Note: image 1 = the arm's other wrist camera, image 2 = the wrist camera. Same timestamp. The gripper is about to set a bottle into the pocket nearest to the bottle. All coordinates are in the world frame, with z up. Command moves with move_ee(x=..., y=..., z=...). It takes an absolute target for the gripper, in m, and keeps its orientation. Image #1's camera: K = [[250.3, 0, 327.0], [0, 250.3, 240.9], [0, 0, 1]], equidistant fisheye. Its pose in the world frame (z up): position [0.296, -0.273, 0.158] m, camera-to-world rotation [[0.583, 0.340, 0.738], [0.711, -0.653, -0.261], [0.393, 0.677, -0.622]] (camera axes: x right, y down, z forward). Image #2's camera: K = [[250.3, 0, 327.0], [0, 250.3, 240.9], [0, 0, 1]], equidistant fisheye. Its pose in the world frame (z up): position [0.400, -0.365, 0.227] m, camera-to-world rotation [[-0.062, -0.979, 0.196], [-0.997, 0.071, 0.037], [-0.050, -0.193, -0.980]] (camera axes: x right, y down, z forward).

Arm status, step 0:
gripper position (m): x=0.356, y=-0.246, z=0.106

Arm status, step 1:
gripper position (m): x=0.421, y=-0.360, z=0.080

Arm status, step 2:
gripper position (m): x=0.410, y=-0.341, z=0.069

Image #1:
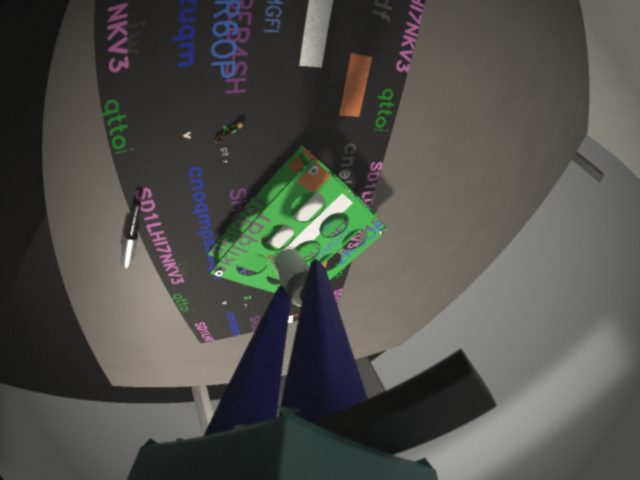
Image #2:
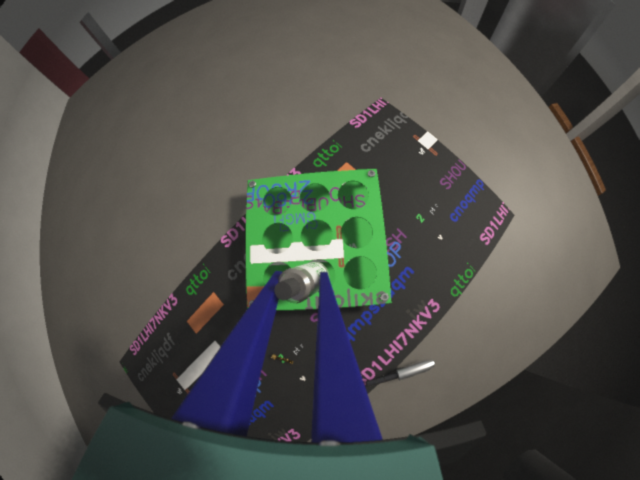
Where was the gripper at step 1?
x=0.421, y=-0.360, z=0.080

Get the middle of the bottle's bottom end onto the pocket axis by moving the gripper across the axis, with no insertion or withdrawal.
move_ee(x=0.411, y=-0.341, z=0.069)
